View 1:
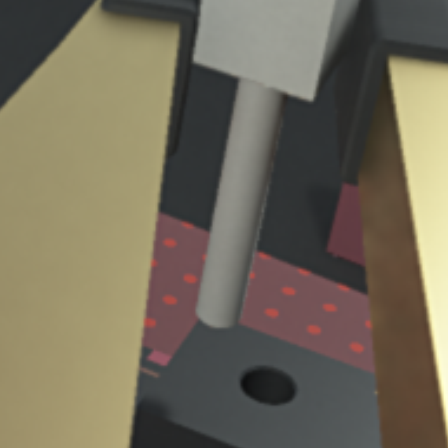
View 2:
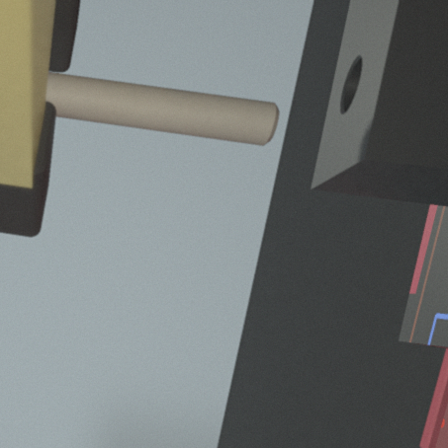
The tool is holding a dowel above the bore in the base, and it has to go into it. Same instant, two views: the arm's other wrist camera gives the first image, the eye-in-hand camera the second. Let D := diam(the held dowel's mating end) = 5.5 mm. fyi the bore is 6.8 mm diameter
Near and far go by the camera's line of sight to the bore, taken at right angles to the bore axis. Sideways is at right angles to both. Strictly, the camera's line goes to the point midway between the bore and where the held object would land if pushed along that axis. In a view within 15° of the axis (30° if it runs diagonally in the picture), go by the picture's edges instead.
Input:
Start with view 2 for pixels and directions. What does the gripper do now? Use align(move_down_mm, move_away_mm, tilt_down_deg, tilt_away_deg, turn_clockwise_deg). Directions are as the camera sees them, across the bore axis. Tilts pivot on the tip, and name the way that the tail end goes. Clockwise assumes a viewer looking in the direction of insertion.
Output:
align(-5.9, 5.4, 2, 4, 0)
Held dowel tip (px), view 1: [218, 316]
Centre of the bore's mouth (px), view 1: [268, 385]
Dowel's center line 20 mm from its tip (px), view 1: [245, 178]
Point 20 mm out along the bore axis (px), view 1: [300, 248]
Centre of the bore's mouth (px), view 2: [350, 85]
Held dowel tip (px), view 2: [273, 125]
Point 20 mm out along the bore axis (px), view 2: [198, 69]
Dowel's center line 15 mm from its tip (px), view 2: [160, 109]
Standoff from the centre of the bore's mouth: 9.4 mm
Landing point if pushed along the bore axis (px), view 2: [347, 133]
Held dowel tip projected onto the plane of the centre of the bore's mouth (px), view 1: [204, 380]
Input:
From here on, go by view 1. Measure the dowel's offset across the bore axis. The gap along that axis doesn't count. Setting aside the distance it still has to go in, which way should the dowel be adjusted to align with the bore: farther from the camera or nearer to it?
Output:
Farther
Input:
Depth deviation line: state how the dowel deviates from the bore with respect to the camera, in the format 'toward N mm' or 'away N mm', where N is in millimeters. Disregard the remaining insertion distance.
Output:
toward 1.9 mm
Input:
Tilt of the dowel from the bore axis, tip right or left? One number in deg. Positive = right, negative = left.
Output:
1
